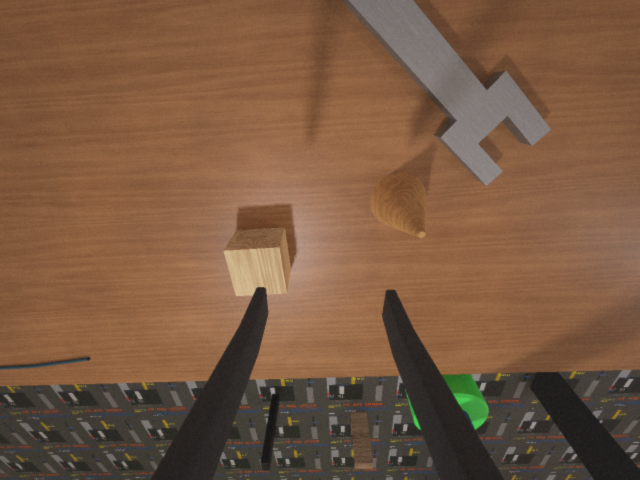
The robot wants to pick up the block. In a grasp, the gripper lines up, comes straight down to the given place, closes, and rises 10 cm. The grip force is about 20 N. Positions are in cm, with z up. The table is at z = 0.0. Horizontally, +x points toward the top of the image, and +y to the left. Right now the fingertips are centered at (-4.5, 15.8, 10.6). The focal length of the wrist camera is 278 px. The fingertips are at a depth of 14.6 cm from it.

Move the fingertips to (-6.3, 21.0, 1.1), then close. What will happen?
It's held firmly, and lifts cleanly.

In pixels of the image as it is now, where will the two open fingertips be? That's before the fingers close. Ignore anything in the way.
(227, 243) and (298, 244)

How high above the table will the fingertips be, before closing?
1.1 cm

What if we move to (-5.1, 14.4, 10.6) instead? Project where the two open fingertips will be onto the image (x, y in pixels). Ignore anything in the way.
(294, 309) and (408, 311)

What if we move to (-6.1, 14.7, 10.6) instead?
(289, 323) and (400, 325)
